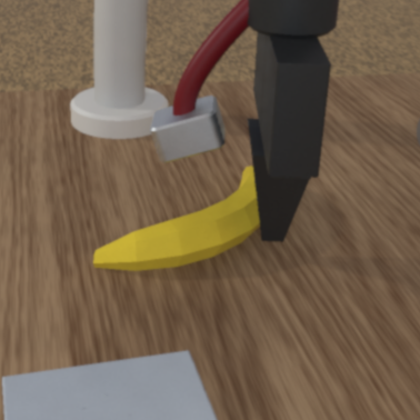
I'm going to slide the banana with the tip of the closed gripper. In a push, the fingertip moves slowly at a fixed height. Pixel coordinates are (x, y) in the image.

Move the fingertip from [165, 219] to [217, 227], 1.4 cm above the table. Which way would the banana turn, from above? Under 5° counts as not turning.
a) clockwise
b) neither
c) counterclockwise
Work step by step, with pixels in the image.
In the image, it goes mostly right.
The center of mass is at [220, 217].
The push's line passes below the center of mass.
Pushing right, below the center of mass, turns it counterclockwise.
Answer: c
